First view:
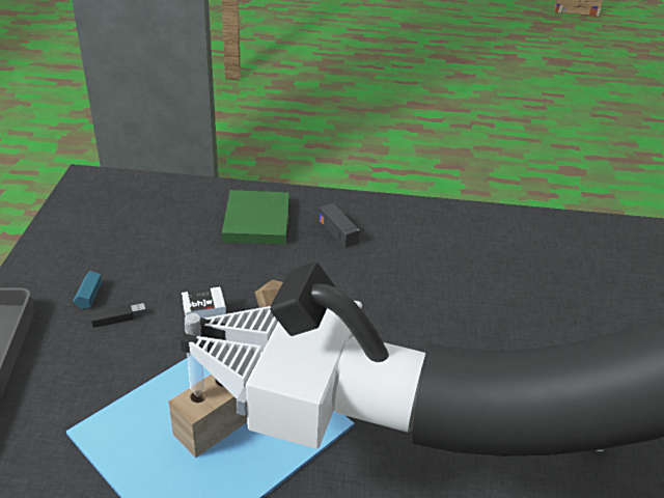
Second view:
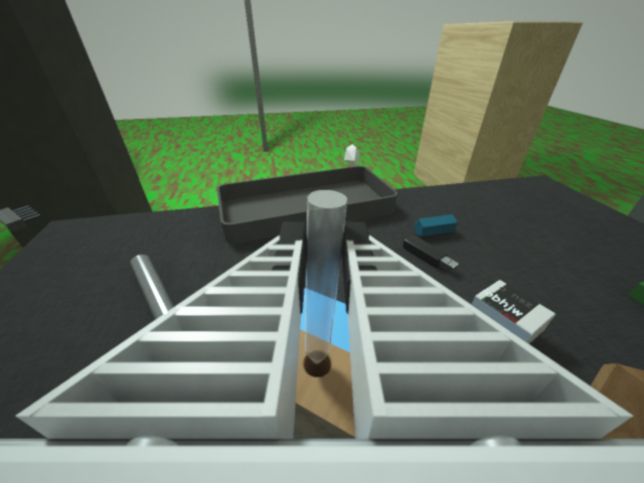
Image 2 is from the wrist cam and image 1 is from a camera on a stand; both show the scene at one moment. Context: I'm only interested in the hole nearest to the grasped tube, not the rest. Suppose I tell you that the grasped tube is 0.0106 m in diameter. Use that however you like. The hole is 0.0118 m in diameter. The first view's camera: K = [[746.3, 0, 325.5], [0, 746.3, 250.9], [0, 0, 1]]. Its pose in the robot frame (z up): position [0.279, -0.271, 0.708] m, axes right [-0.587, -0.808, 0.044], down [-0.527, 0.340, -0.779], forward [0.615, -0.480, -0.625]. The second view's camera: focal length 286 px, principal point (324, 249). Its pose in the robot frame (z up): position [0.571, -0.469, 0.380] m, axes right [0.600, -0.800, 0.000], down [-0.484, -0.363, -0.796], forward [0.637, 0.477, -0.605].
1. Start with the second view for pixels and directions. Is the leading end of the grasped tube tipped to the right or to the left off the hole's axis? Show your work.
Leading end at (316, 361)
50 mm back along its center line: (322, 272)
If it were straight, that would be at (314, 273)
The difference has a component of 8.3 px to the right
At about 3.12 px/mm, that's 8.3 / 3.12 = 2.7 mm
Its upper end leans asin(2.7 / 50) = 3° that way, so its leading end points to the left
So: left

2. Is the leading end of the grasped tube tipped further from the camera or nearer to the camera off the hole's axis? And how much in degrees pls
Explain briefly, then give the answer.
If it were straight, the grasped tube would be seen about 31° from end-on
It's seen about 32° from end-on
Its upper end leans 32 - 31 = 1° further from the camera, so its leading end points nearer to the camera
So: 1 degree nearer
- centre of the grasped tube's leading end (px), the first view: (197, 395)
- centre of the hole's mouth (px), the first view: (198, 396)
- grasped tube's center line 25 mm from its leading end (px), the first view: (196, 371)
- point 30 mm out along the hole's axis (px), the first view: (195, 369)
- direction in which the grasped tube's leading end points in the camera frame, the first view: [-0.05, 0.81, 0.58]
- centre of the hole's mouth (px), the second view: (317, 363)
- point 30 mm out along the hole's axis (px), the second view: (316, 317)
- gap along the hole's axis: 1.4 mm
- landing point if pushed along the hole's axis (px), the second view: (316, 362)
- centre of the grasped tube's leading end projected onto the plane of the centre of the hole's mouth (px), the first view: (198, 396)
